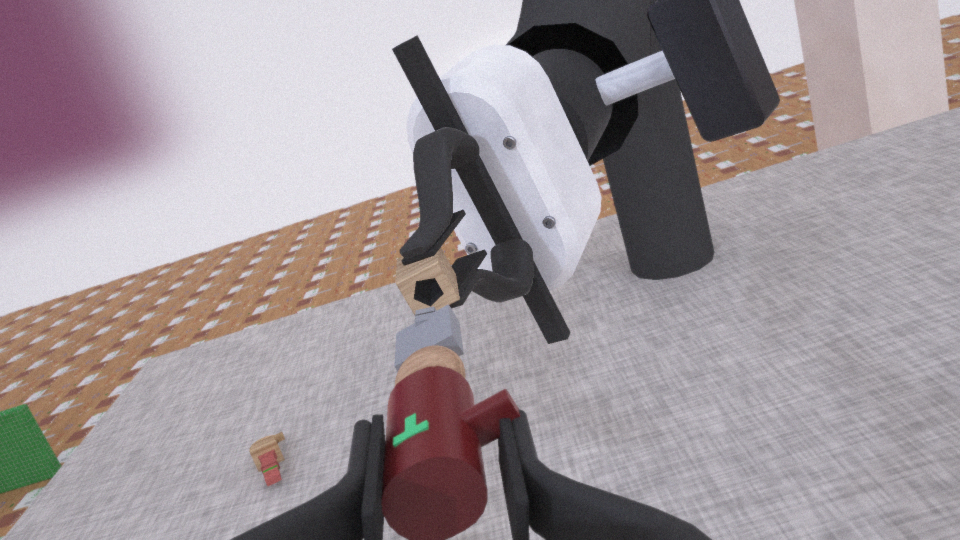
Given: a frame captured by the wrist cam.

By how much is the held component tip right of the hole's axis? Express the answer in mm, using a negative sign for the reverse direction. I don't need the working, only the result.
-0.4
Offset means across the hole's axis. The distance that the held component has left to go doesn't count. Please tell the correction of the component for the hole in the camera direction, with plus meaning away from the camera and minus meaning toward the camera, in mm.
+3.7 mm
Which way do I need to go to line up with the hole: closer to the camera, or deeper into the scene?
Deeper into the scene.
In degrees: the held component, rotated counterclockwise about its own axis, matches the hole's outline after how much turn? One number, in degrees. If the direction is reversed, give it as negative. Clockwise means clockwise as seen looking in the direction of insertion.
-2
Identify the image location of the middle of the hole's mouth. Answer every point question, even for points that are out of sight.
(427, 291)
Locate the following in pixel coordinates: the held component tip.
(427, 319)
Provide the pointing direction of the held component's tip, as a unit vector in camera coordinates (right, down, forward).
[-0.08, -0.33, 0.94]
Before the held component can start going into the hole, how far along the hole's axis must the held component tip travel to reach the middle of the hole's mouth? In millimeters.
30.6 mm
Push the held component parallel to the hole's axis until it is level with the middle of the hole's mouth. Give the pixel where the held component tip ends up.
(426, 280)
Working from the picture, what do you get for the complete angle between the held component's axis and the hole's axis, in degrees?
0°
